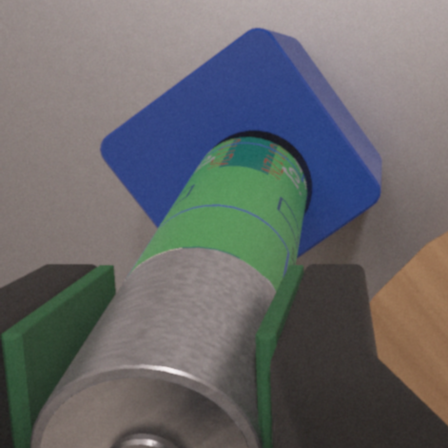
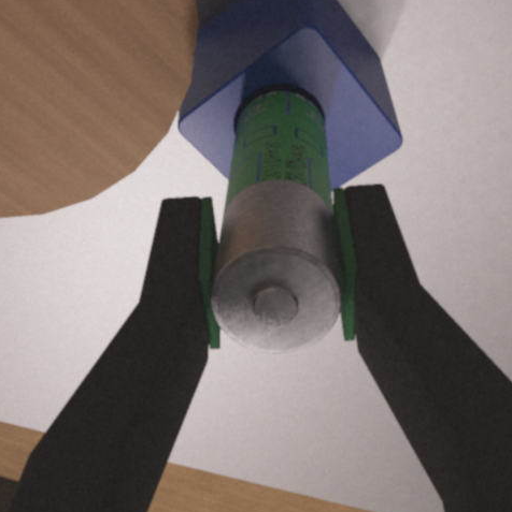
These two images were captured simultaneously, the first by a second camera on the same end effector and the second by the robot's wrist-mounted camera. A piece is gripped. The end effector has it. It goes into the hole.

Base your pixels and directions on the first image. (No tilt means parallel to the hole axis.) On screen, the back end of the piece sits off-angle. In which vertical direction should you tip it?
Up
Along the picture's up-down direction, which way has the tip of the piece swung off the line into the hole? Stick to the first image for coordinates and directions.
Upward
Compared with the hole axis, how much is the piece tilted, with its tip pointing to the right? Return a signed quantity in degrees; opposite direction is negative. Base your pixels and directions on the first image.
-2.8
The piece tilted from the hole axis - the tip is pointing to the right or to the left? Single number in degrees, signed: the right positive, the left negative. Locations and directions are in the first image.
-2.8
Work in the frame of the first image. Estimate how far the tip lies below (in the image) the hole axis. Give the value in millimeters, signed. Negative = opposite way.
0.0
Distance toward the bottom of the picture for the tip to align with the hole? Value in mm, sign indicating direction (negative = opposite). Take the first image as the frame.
0.0
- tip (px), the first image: [250, 190]
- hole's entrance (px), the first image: [255, 186]
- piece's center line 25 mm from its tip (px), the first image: [228, 248]
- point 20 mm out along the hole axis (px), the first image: [232, 208]
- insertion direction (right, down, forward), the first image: [0.00, -0.18, 0.98]
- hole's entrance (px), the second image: [279, 125]
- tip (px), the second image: [280, 134]
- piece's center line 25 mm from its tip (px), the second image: [279, 181]
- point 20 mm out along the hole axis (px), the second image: [283, 174]
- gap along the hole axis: 3.9 mm
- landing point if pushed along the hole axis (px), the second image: [280, 125]
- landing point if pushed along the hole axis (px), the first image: [254, 186]
